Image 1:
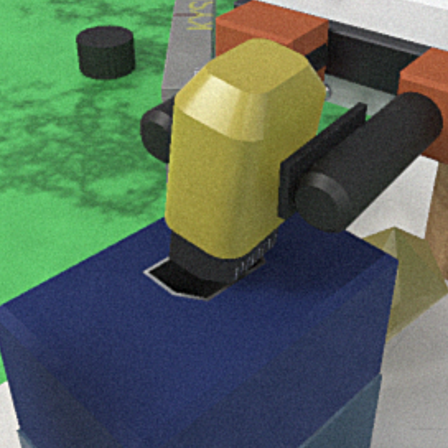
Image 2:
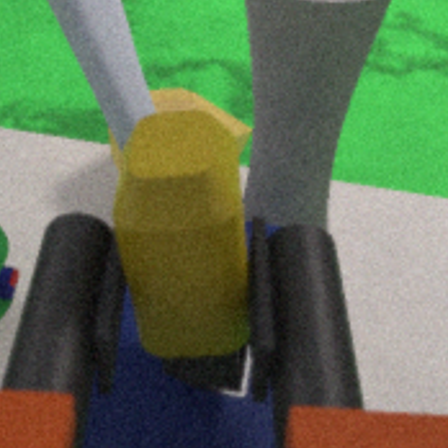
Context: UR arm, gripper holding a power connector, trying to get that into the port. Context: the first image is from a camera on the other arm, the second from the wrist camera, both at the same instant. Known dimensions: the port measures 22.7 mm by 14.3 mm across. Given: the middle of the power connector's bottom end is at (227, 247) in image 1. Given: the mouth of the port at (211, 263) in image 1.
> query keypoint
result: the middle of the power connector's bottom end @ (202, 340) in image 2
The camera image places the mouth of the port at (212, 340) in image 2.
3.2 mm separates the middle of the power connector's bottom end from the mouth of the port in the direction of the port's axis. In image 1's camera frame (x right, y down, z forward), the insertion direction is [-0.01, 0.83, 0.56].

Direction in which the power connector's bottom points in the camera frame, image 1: [-0.13, 0.77, 0.62]
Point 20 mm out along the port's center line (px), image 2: (218, 263)
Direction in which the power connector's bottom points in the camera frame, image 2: [0.12, 0.78, 0.62]
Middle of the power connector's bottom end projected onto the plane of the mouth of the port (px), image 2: (201, 351)
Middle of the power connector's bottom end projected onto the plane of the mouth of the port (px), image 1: (228, 259)
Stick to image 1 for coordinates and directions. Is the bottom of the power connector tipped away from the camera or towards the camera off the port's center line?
Away
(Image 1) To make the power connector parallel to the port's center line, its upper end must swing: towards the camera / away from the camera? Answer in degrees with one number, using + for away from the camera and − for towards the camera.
+5
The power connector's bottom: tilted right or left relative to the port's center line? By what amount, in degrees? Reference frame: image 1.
Left, 7°
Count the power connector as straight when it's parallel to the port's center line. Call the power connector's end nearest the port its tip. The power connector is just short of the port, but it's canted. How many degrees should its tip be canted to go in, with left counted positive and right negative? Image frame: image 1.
-7°
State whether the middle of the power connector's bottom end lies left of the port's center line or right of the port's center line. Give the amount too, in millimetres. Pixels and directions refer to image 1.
Right, 3.4 mm
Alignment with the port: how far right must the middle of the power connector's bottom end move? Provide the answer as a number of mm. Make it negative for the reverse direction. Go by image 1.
-3.4
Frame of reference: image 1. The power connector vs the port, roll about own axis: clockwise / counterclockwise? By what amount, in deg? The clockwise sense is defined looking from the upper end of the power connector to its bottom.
Counterclockwise, 9°
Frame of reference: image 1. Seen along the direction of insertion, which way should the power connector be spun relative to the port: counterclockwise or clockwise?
It should be spun clockwise.
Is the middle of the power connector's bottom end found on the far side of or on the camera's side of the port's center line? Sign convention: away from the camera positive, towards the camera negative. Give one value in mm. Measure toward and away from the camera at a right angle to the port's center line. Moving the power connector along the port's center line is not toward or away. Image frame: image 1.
+1.2
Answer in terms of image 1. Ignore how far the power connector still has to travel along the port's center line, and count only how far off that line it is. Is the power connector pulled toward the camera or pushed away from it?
pushed
